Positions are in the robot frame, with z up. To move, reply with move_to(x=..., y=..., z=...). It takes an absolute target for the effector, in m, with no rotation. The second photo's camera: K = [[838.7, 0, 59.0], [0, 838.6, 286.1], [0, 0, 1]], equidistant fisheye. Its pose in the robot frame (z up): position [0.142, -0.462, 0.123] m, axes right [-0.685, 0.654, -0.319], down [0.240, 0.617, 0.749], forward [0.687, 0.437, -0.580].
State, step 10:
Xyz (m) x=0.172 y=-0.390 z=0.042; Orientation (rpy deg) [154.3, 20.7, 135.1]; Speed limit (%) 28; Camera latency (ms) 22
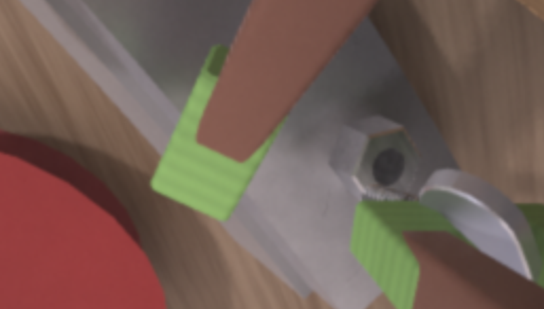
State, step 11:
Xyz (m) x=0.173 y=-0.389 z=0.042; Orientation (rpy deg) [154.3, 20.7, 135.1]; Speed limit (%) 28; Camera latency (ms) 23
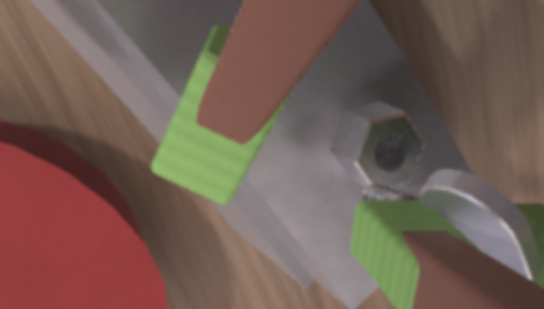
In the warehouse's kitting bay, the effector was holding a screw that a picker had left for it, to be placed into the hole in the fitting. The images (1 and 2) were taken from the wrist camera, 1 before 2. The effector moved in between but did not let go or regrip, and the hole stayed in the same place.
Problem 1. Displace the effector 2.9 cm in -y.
move_to(x=0.173, y=-0.418, z=0.042)
